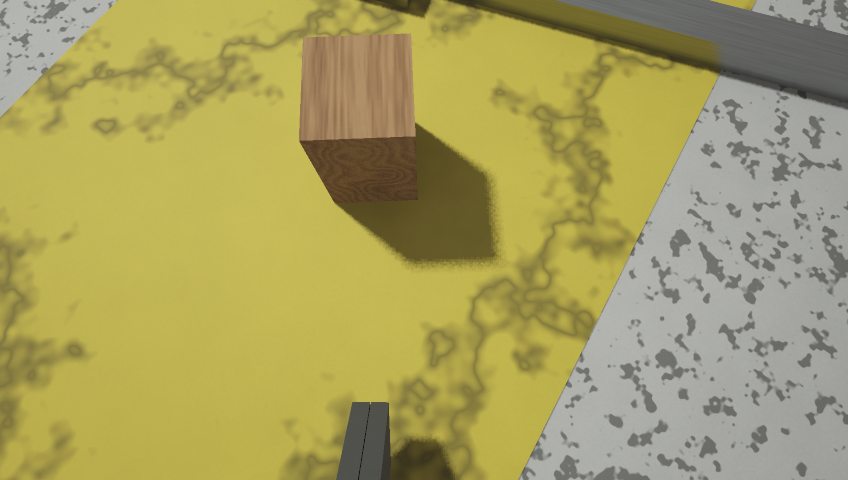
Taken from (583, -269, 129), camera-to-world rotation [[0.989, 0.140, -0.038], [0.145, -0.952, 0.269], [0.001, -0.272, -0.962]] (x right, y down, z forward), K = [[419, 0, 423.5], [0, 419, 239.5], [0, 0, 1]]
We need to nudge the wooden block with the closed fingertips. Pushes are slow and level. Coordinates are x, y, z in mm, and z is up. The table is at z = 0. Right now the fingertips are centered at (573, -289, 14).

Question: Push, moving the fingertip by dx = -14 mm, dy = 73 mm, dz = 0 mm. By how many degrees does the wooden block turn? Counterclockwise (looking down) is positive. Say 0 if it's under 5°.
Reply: 0
